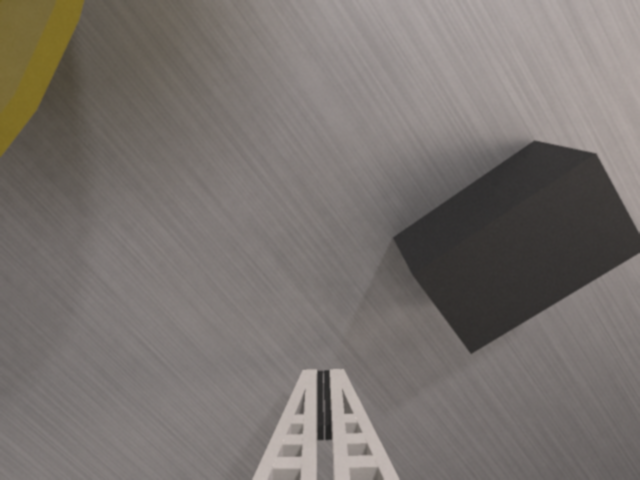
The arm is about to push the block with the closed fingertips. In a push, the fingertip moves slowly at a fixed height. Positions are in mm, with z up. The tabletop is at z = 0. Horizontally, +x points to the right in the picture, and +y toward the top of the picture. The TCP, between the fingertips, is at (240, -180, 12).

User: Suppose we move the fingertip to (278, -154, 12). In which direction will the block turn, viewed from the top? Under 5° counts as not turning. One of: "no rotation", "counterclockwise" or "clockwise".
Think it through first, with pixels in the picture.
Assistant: The push goes from (323, 377) to (458, 299).
In the picture, it goes mostly right.
The center of mass is at (504, 242). Projected to the push's height, it's at (501, 239).
The push's line passes below the center of mass.
Pushing right, below the center of mass, turns it counterclockwise.
Answer: counterclockwise

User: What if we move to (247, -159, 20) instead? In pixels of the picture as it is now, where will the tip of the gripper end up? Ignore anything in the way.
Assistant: (348, 330)

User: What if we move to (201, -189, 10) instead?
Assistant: (196, 400)
